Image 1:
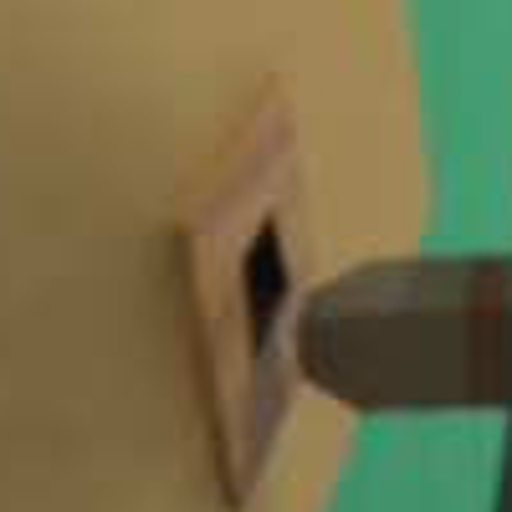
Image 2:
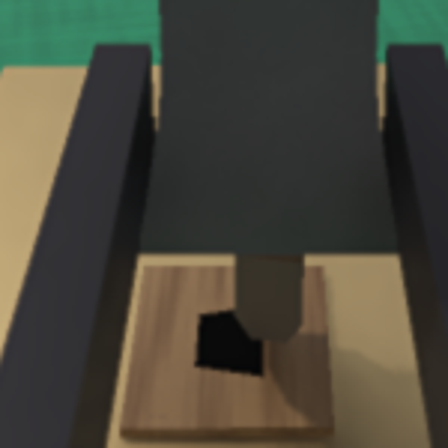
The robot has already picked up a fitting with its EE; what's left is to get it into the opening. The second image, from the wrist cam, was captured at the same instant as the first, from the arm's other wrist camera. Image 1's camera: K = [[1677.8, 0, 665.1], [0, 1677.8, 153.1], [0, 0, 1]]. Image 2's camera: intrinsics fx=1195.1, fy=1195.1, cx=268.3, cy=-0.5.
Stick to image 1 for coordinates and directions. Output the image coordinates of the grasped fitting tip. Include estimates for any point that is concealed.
(303, 331)

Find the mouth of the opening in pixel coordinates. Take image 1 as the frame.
(265, 279)

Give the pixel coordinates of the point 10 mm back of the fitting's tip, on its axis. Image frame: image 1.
(460, 325)

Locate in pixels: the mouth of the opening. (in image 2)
(230, 339)

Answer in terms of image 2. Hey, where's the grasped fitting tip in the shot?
(268, 324)

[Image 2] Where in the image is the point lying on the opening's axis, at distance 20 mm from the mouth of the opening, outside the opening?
(225, 166)

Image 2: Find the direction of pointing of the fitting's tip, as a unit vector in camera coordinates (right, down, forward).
[0.00, 0.92, 0.40]

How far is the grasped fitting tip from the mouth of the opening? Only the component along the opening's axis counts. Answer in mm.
2.0 mm

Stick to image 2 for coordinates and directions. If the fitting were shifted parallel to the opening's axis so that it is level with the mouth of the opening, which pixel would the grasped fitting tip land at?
(268, 340)

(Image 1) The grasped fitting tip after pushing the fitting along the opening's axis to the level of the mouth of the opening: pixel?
(273, 332)

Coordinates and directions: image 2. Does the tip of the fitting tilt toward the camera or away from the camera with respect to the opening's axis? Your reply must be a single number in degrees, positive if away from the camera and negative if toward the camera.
-1.5

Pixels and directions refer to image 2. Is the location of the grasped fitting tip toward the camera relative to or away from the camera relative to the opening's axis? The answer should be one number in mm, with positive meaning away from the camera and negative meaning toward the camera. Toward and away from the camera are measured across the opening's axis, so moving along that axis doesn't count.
-0.3
